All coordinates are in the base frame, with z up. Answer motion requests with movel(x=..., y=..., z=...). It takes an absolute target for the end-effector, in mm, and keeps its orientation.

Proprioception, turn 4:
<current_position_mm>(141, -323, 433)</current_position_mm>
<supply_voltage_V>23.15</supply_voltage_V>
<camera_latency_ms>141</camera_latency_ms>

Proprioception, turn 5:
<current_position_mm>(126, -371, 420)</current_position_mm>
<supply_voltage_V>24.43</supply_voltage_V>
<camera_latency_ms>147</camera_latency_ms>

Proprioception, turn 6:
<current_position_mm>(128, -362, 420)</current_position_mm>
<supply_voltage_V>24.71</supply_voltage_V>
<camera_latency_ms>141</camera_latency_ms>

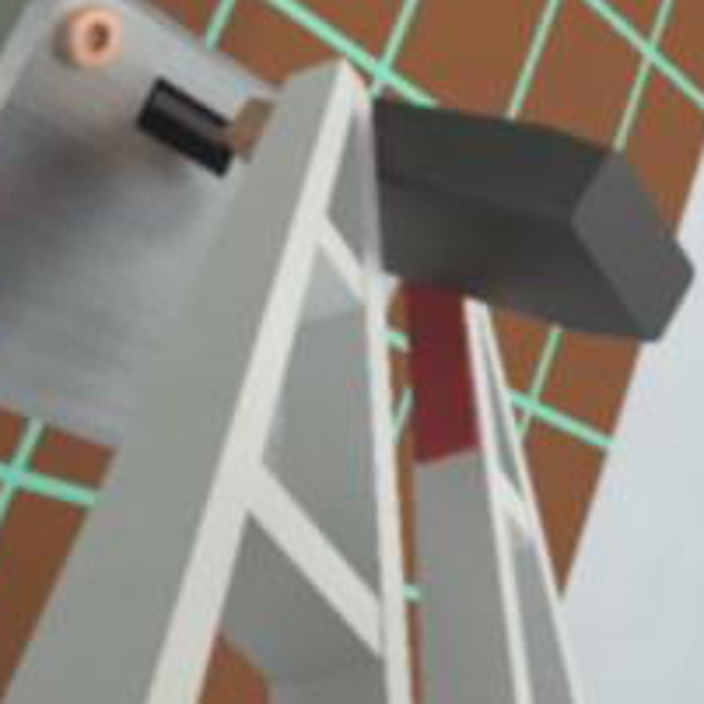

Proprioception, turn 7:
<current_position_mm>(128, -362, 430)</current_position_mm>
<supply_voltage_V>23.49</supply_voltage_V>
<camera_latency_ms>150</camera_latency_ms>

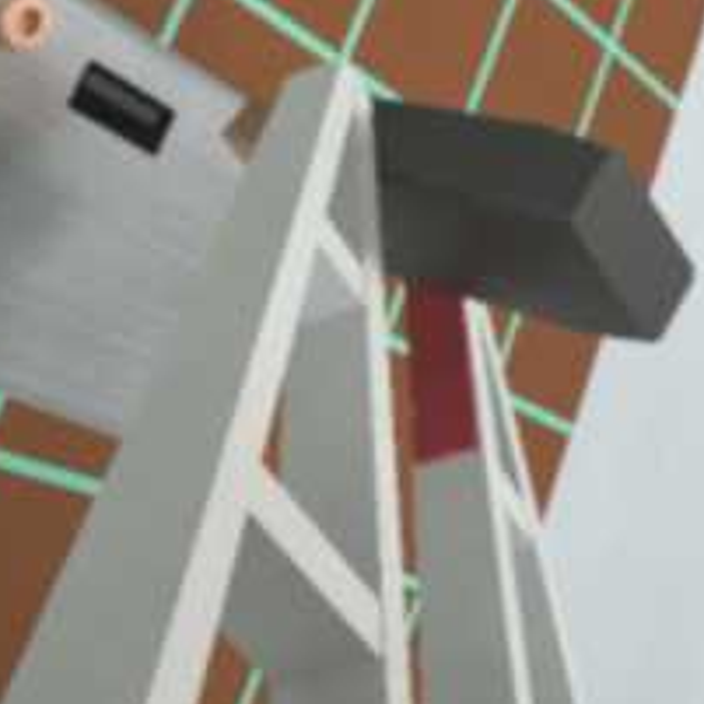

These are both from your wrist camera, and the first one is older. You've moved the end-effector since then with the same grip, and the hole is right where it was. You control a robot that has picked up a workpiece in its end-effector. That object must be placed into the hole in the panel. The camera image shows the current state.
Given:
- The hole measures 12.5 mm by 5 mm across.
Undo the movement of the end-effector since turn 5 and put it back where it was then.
movel(x=126, y=-371, z=420)
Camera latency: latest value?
150 ms
